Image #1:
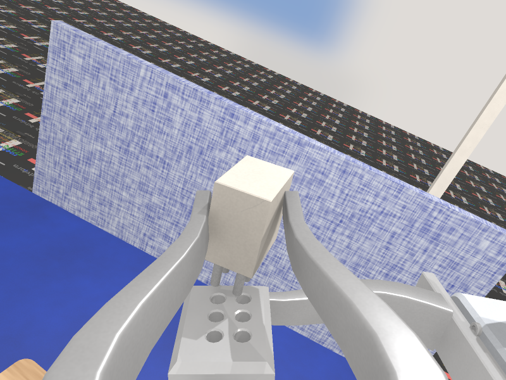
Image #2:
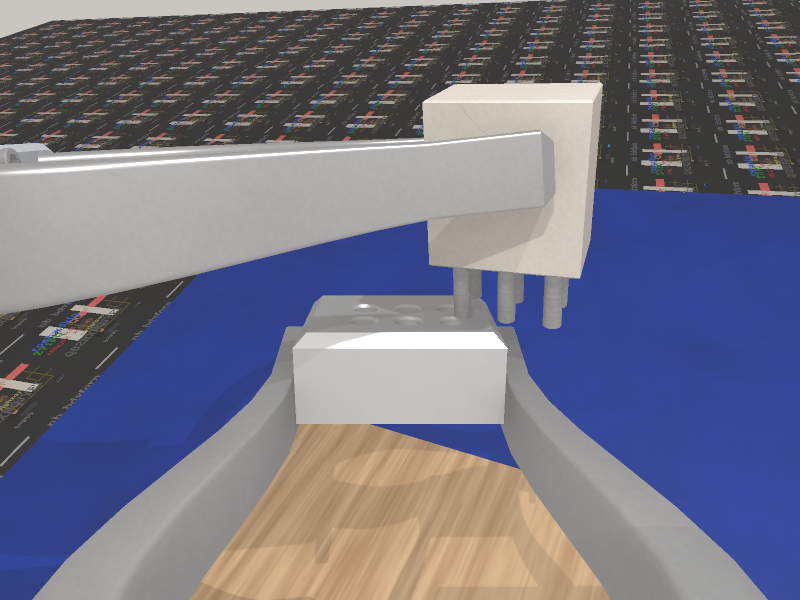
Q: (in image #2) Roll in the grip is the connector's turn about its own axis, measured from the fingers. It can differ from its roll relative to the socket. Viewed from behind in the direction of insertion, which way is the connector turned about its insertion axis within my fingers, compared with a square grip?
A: Clockwise
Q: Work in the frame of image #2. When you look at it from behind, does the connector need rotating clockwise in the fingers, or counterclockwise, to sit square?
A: counterclockwise
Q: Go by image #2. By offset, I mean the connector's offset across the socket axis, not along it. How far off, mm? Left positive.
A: -18.9 mm
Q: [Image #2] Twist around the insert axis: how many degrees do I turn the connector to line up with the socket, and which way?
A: 21°, counterclockwise
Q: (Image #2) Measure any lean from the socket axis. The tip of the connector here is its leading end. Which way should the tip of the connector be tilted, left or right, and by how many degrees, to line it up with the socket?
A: Left, 2 degrees
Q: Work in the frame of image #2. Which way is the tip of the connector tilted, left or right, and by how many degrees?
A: Right, 2 degrees
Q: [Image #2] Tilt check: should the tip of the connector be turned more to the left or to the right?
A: left
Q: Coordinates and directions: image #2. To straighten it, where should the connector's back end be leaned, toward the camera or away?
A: It should be leaned away from the camera.
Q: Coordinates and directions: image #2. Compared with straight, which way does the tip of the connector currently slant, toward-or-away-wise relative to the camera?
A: Away from the camera
